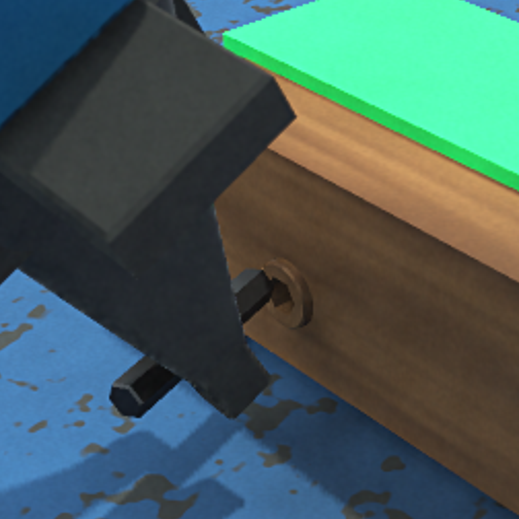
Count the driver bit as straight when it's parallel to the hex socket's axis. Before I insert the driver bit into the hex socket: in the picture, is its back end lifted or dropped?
Dropped
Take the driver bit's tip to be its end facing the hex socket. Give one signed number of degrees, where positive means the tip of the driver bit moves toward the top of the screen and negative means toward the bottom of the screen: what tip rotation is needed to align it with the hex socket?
-11.7
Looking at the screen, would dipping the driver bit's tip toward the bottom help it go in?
Yes
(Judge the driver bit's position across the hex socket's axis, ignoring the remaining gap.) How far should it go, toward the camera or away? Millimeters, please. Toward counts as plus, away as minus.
-2.5 mm
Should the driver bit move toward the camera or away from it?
away
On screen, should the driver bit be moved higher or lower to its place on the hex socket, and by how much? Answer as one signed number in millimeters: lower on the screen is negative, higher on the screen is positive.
-3.1 mm
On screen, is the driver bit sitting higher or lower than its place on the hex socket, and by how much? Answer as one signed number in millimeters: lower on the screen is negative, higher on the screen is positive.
+3.1 mm
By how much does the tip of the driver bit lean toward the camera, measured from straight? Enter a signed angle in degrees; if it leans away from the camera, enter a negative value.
-15.1°
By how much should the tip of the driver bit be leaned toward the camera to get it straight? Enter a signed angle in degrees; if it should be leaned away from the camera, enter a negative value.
15.1°
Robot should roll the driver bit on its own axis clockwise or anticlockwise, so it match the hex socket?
clockwise
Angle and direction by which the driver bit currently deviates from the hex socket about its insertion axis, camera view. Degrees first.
11.2° counterclockwise
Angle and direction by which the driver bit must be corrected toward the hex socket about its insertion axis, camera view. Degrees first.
11.2° clockwise
